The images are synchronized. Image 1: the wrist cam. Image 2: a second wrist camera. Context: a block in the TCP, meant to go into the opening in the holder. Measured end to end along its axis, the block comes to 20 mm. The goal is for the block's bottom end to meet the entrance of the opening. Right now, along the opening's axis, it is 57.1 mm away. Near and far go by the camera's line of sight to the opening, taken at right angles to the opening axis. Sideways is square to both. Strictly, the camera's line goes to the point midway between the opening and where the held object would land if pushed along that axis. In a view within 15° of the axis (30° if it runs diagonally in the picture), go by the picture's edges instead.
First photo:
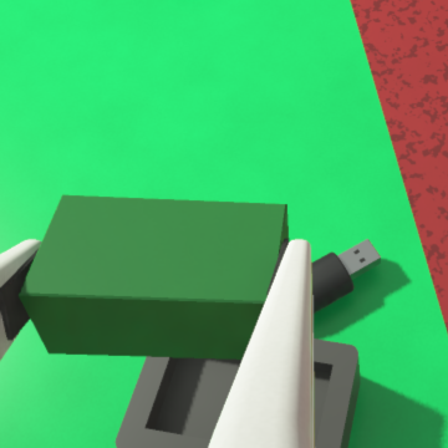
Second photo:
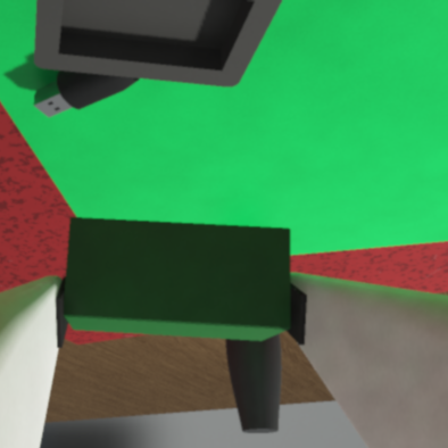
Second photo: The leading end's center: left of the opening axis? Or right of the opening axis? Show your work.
Leading end at (174, 237), opening at (151, 29)
Gap along the axis ≈ 57.1 mm
Pushed straight in, it lands at (166, 30)
Its miss has a component of 15.7 px right
Scale that way ≈ 4.02 px/mm
Offset = 15.7 / 4.02 = 3.9 mm
Answer: Right
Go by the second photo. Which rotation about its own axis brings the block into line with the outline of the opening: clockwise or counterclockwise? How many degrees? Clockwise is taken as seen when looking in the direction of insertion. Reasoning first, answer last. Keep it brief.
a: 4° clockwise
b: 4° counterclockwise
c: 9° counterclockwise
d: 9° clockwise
Across its leading end, its midline runs from (74, 232) to (275, 242)
Matched to the opening, that would run from (74, 227) to (270, 246)
So it's rolled about 9° counterclockwise
Answer: d
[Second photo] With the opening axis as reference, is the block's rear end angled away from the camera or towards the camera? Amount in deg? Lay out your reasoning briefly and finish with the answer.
If it were straight, the block would be seen about 65° from end-on
It's seen about 75° from end-on
Its rear end leans 75 - 65 = 10° away from the camera, so its leading end points towards the camera
Answer: Away, 10°
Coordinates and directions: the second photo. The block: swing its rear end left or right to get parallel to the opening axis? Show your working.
Leading end at (174, 237)
20 mm back along its center line: (170, 329)
If it were straight, that would be at (177, 326)
The difference has a component of 6.8 px left
At about 4.88 px/mm, that's 6.8 / 4.88 = 1.4 mm
Its rear end leans asin(1.4 / 20) = 4° that way, so its leading end points right
Answer: Right
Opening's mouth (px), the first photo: (241, 395)
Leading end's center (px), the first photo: (177, 306)
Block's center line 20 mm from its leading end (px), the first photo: (162, 245)
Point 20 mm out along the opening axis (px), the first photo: (228, 370)
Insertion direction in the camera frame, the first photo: [-0.02, 0.58, 0.81]
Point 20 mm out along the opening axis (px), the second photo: (152, 94)
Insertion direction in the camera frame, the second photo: [0.01, -0.93, 0.37]
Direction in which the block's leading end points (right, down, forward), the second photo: [0.06, -0.98, 0.20]
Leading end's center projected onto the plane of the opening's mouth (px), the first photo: (226, 392)
